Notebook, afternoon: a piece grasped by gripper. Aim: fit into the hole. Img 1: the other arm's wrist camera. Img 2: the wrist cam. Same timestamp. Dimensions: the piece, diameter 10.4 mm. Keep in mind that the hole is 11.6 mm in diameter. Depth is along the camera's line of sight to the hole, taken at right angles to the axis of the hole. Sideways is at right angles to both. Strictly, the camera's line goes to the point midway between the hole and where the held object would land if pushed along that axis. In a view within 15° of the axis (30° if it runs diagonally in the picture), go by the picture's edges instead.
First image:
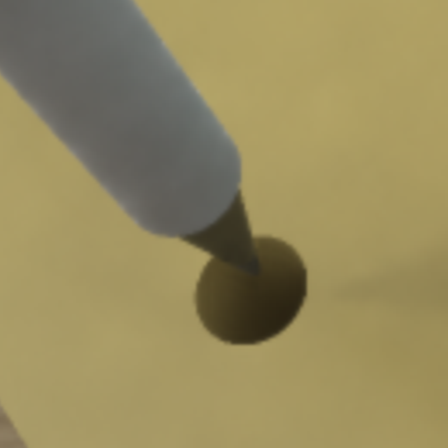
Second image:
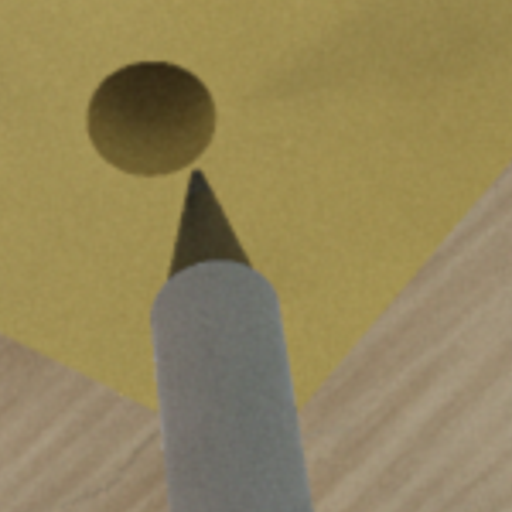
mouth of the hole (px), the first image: (250, 289)
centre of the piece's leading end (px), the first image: (255, 271)
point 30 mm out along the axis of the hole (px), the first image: (128, 147)
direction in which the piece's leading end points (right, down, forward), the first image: [0.33, 0.38, 0.87]
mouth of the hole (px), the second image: (151, 119)
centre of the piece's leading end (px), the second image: (196, 173)
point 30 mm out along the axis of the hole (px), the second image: (153, 315)
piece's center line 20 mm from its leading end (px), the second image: (214, 310)
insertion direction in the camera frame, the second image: [0.03, -0.71, 0.71]
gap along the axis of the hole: 8.1 mm
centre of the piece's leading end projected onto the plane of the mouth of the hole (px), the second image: (194, 124)
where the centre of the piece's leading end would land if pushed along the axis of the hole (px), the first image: (283, 304)
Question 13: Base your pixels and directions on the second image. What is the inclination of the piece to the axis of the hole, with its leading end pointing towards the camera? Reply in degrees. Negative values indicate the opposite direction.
+1
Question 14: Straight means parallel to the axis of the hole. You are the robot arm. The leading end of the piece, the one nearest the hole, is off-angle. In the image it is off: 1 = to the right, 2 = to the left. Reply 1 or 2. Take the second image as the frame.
2
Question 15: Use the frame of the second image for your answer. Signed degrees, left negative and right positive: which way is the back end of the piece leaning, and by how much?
+3°
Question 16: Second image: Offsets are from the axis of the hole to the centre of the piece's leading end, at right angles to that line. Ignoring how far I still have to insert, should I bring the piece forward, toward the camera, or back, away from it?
I should bring it forward.
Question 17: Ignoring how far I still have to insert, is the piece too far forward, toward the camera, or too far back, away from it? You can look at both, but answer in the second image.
It's too far back.
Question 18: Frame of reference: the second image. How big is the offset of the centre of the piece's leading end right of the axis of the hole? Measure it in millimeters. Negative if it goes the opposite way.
+3.9
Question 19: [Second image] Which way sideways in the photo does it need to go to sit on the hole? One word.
left
